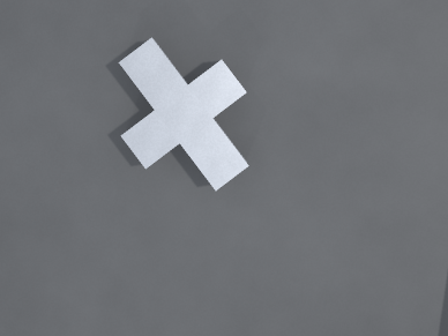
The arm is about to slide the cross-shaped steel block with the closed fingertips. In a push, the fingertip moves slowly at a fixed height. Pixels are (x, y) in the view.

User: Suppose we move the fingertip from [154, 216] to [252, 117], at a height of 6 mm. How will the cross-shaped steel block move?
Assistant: It slides, and turns counterclockwise by about 50° (seen from above).
